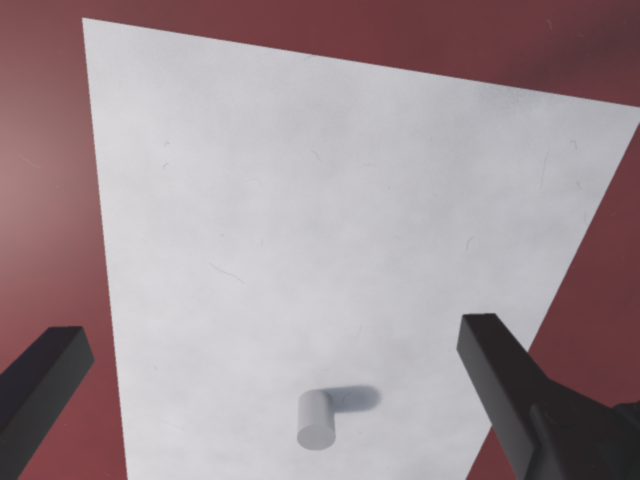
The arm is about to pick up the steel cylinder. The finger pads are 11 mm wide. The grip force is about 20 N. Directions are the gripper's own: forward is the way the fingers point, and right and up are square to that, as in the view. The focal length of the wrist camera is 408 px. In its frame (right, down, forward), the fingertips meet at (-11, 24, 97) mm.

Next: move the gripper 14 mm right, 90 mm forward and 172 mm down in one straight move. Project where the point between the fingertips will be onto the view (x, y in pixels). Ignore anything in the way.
(327, 457)

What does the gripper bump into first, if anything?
Nothing

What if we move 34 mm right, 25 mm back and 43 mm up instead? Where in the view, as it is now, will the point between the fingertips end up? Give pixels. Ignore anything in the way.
(486, 207)

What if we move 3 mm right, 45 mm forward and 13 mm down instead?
(296, 280)

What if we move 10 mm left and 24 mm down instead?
(245, 411)

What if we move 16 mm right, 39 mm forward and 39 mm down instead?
(334, 350)

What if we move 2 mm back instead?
(274, 344)

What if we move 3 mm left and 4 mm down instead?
(263, 351)

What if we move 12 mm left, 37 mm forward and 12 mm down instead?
(249, 294)
